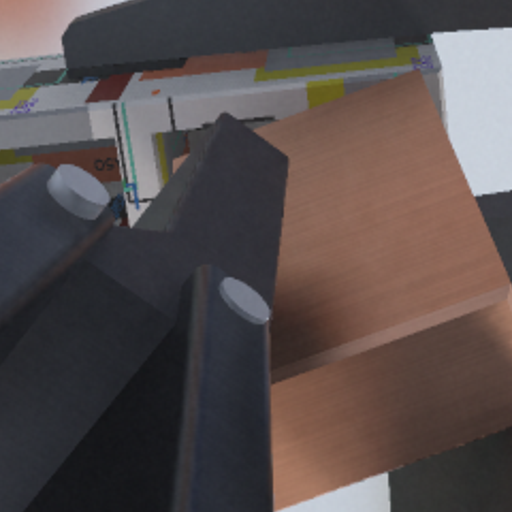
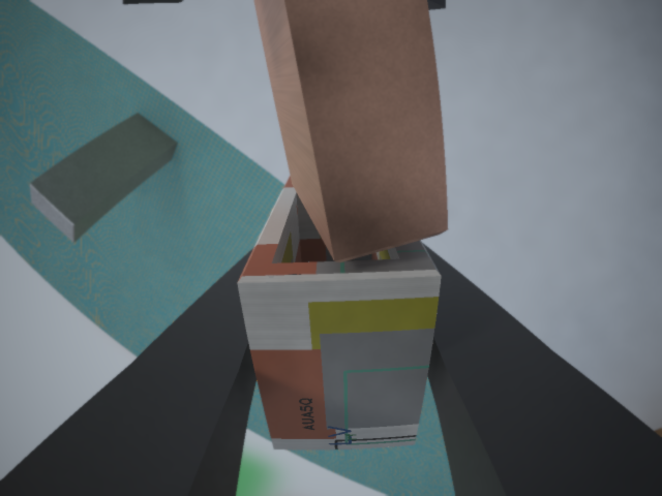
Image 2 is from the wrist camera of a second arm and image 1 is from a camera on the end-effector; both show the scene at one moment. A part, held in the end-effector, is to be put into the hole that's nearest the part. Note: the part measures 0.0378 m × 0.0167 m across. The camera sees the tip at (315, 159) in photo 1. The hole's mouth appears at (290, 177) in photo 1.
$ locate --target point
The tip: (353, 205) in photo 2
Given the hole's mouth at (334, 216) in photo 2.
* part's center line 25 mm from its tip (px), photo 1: (330, 242)
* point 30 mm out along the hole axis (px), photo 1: (283, 255)
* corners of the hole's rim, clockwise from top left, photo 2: (296, 192), (371, 189), (399, 258), (271, 263)
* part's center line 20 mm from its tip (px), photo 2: (335, 94)
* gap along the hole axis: 3 mm
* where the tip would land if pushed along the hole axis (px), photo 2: (353, 223)
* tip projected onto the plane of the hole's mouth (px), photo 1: (315, 152)

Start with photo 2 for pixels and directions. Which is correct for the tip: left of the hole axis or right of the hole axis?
right

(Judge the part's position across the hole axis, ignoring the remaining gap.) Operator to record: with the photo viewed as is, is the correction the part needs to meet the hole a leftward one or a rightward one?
Leftward

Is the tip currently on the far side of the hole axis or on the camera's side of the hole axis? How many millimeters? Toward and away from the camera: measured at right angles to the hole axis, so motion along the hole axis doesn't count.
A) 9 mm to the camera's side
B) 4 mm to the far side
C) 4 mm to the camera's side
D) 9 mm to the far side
C

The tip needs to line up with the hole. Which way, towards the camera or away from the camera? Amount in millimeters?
4 mm away

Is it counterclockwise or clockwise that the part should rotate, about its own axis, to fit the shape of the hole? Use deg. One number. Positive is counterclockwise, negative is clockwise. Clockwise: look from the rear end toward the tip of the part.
-13.8

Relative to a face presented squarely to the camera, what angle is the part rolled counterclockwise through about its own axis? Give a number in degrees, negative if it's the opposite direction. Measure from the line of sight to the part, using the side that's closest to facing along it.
14.1

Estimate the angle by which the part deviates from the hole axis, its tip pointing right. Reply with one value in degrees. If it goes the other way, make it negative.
7.3

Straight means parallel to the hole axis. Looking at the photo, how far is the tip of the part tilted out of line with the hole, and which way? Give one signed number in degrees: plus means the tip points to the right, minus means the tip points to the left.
7.3°

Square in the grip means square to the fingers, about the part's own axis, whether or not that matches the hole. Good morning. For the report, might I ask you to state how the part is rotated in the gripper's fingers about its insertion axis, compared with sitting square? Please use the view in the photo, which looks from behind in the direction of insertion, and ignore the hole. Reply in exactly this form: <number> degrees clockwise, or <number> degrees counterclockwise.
32.1 degrees clockwise

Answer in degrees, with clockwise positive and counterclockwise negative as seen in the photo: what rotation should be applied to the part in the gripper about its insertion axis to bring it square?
-32.1°

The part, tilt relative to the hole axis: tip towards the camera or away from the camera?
away

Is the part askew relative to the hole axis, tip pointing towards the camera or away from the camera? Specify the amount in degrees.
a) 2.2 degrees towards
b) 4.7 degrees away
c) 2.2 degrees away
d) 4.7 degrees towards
b
